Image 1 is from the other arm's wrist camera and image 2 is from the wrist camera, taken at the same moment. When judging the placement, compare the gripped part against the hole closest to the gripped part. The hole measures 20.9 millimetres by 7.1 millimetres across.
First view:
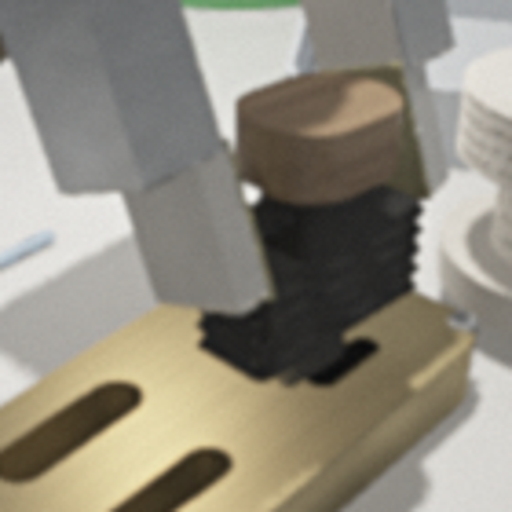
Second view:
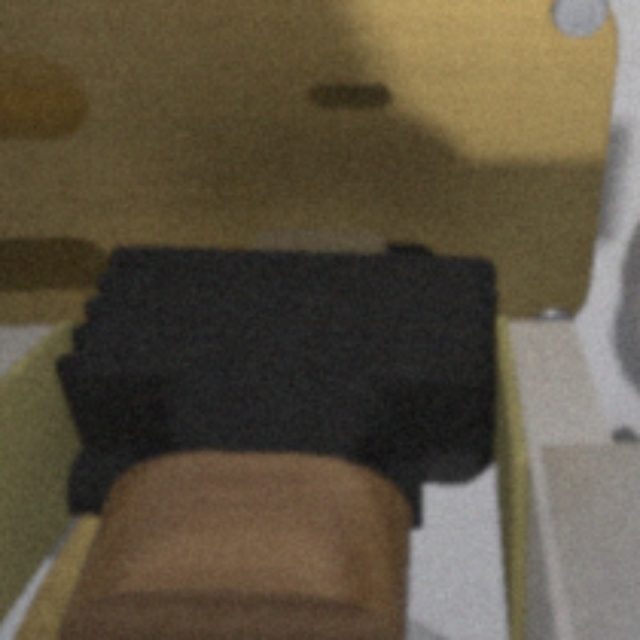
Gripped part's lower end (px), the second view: (321, 242)
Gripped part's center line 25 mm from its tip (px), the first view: (314, 260)
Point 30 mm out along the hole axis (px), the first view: (350, 233)
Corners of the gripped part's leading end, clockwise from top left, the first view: (273, 380), (330, 343), (346, 352), (289, 390)
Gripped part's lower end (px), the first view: (310, 366)
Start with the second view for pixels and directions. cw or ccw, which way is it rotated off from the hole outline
cw
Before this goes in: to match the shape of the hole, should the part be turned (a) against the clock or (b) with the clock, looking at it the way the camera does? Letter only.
a
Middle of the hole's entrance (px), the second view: (364, 262)
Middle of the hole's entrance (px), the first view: (343, 361)
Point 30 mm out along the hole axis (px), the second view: (342, 432)
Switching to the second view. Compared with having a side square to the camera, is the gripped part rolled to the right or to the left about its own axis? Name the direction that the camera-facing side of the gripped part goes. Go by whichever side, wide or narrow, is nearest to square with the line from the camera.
Left
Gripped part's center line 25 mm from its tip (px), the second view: (294, 377)
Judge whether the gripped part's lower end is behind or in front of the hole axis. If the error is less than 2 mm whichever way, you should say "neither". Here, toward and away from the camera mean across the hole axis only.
In front
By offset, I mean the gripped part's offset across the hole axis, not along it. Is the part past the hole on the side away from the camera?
No
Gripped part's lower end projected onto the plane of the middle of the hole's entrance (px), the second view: (321, 241)
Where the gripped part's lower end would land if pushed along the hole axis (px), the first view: (310, 366)
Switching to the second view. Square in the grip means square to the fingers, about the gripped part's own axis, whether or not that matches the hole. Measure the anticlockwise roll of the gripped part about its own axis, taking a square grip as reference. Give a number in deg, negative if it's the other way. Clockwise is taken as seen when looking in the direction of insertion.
-3
